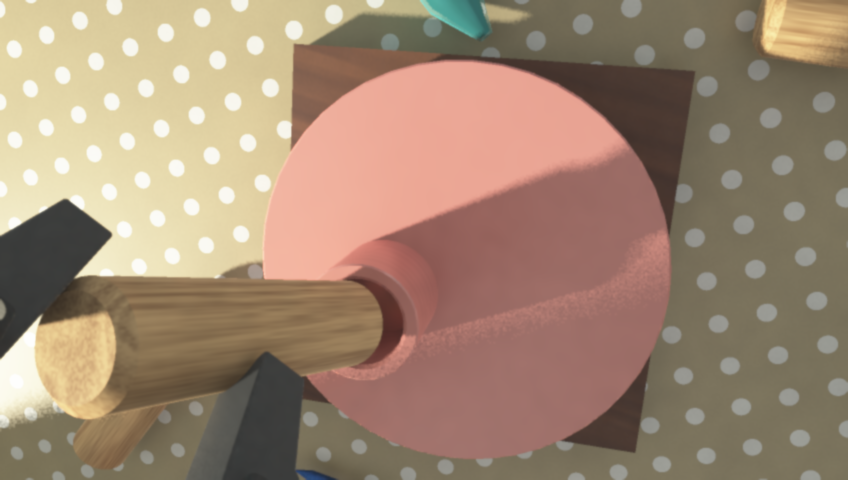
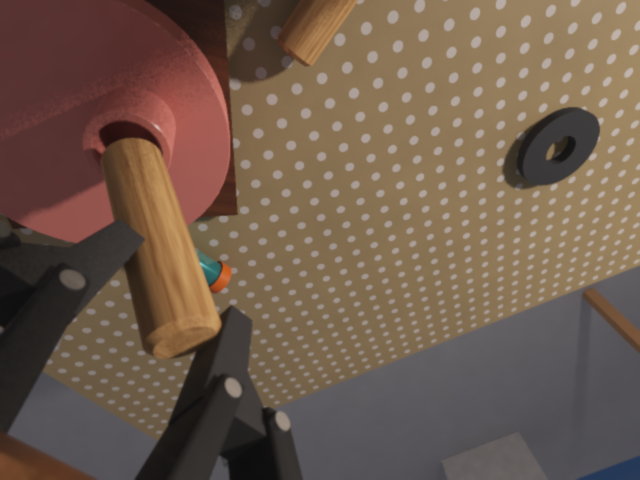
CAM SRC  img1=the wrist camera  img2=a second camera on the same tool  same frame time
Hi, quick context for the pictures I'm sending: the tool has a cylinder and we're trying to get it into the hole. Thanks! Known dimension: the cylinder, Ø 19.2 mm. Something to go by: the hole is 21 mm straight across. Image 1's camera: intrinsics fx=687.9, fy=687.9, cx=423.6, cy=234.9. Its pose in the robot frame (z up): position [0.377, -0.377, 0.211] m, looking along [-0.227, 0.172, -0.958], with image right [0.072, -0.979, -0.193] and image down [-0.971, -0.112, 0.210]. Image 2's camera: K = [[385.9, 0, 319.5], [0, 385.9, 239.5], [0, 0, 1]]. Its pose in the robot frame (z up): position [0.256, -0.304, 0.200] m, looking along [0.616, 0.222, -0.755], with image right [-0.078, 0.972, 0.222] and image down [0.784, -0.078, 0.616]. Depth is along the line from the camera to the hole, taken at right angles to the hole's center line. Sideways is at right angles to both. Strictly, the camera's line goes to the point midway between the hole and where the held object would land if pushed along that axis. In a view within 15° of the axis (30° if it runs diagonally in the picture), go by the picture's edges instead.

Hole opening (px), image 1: (358, 323)
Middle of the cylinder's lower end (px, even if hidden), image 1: (349, 323)
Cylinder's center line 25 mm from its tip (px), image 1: (284, 328)
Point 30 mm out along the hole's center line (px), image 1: (313, 376)
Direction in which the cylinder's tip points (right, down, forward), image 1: [0.41, 0.07, 0.91]
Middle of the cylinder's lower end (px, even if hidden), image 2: (131, 157)
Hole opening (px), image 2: (127, 151)
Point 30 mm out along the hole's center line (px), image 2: (111, 197)
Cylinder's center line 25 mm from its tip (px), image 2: (146, 209)
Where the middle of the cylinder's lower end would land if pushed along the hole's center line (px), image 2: (132, 154)
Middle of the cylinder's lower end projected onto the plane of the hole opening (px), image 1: (352, 318)
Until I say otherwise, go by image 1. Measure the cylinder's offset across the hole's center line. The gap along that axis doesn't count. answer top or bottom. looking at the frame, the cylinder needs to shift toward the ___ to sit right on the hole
bottom
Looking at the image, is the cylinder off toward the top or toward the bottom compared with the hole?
It's off toward the top of the image.
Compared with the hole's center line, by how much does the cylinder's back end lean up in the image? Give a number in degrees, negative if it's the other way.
15
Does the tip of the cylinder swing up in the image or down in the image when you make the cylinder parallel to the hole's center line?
Up
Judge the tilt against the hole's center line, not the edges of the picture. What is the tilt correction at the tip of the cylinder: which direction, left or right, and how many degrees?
Left, 13°
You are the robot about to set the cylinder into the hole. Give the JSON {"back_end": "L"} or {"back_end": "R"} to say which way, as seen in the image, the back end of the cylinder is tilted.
{"back_end": "L"}
